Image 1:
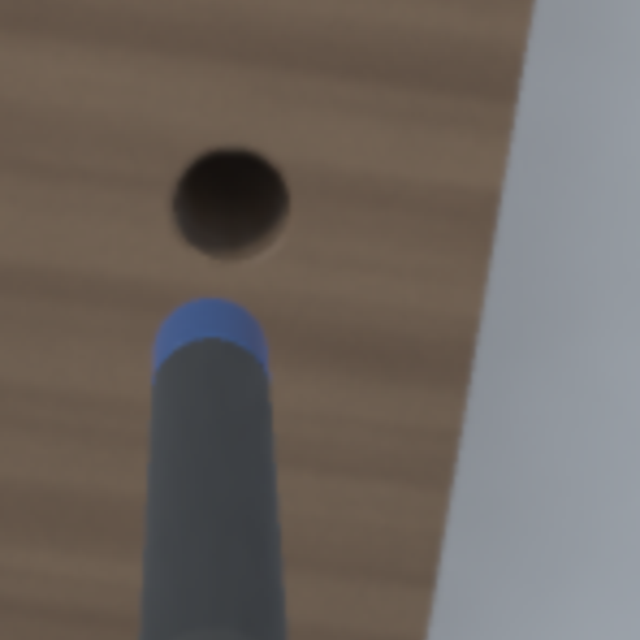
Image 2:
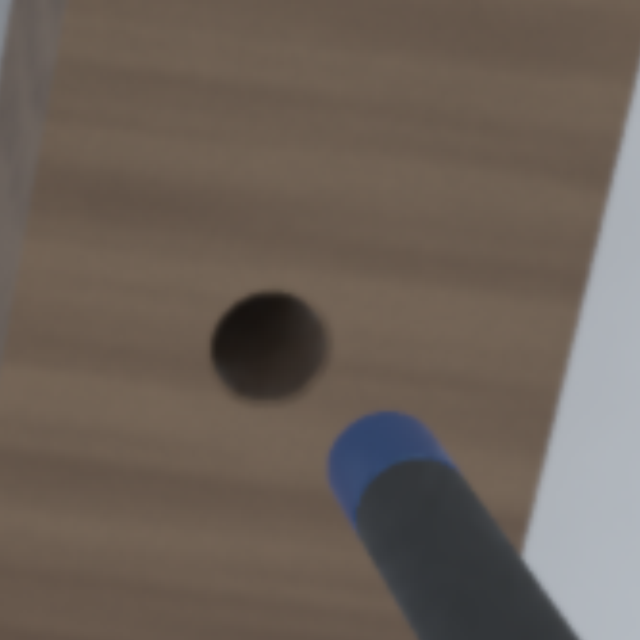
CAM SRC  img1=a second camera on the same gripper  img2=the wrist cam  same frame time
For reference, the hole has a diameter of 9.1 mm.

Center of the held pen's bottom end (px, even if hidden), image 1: [210, 349]
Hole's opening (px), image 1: [231, 206]
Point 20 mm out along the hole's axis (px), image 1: [232, 270]
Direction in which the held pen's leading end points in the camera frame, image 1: [0.00, -0.24, 0.97]
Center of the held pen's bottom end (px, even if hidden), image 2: [381, 461]
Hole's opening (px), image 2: [269, 347]
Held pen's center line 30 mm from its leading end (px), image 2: [484, 620]
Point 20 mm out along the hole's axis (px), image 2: [316, 422]
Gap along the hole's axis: 34.7 mm
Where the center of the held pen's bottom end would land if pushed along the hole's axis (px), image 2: [289, 326]
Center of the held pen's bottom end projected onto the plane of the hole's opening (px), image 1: [212, 228]
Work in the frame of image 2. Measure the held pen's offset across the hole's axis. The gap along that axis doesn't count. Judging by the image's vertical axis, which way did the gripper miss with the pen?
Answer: Up
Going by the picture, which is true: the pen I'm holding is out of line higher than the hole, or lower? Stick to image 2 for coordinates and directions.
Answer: higher
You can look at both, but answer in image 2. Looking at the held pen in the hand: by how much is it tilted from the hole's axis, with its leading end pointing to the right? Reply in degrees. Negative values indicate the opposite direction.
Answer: 0
